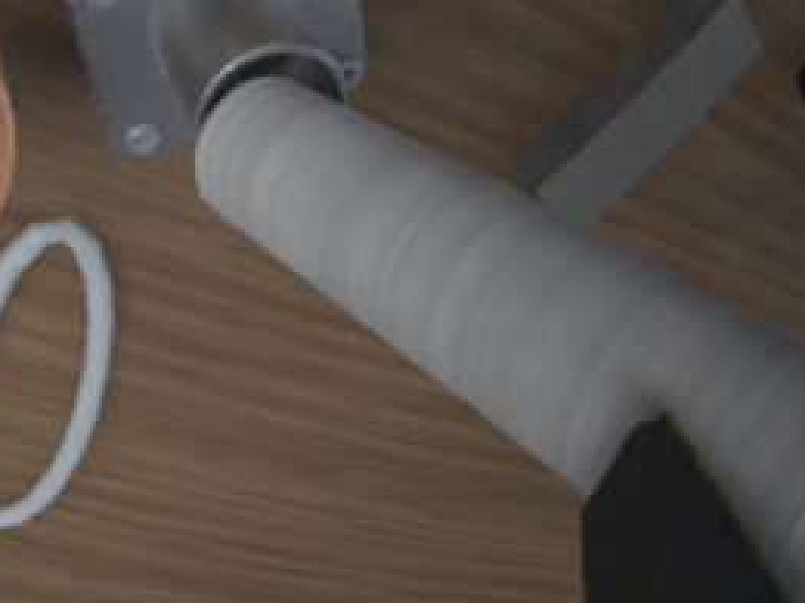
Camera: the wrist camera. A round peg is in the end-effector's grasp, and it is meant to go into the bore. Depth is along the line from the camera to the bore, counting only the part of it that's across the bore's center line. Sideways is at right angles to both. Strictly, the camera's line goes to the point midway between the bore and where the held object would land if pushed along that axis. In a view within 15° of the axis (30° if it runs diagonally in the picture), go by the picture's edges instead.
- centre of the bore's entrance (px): [273, 117]
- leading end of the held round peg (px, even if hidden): [252, 145]
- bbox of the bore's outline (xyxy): [202, 52, 342, 178]
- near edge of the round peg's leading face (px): [226, 101]
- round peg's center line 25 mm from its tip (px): [355, 208]
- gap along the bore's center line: 6.1 mm
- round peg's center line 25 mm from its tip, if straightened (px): [308, 258]
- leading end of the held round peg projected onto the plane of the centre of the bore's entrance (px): [240, 121]
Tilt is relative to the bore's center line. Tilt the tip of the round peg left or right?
Right
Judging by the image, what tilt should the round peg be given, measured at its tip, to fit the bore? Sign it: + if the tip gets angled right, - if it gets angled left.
19°
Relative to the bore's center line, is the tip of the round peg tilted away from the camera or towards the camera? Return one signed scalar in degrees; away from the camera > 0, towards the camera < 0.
6
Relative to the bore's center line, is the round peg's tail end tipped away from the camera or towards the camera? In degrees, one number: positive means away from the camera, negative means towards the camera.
-6
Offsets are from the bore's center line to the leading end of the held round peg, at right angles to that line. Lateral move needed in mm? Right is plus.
4.6 mm
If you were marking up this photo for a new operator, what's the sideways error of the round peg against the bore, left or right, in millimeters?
Left, 4.6 mm
